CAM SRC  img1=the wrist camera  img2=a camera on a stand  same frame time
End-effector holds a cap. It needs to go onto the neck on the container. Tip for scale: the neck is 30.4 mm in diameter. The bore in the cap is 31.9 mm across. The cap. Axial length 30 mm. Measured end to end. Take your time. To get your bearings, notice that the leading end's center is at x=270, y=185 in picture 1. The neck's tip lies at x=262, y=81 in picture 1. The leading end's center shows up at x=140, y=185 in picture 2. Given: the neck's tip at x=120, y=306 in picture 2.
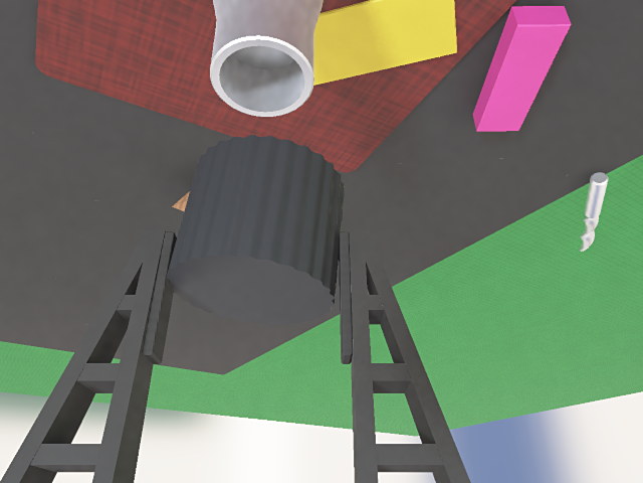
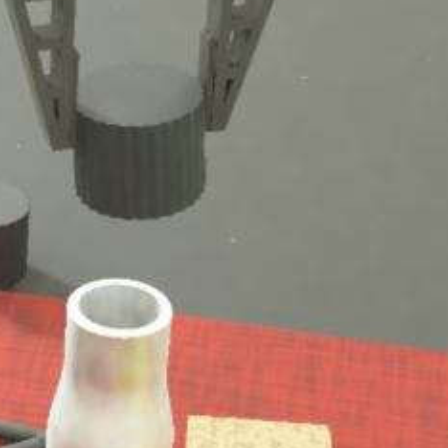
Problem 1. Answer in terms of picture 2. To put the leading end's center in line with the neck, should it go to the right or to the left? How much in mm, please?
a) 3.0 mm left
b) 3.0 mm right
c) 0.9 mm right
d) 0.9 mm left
a
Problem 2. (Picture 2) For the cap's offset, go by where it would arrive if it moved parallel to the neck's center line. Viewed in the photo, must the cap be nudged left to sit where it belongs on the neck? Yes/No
Yes
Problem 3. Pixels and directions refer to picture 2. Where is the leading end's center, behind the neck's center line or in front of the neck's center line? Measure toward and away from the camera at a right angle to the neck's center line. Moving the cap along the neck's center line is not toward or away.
behind
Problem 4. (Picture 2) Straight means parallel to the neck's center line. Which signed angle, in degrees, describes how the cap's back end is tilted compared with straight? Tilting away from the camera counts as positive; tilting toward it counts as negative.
-2°
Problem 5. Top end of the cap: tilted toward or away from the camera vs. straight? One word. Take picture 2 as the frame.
toward
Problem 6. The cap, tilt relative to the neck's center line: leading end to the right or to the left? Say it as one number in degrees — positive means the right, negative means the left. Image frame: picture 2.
6
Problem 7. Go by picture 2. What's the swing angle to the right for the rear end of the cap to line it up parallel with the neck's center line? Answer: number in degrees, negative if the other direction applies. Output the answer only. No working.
6
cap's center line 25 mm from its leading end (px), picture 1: x=254, y=274
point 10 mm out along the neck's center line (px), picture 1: x=260, y=106
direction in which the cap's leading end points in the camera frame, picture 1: [0.09, -0.87, 0.49]
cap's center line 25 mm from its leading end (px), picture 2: x=137, y=108
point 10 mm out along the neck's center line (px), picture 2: x=122, y=277
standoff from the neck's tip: 39.0 mm
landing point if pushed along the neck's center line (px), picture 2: x=130, y=300
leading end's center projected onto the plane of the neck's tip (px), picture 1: x=275, y=75
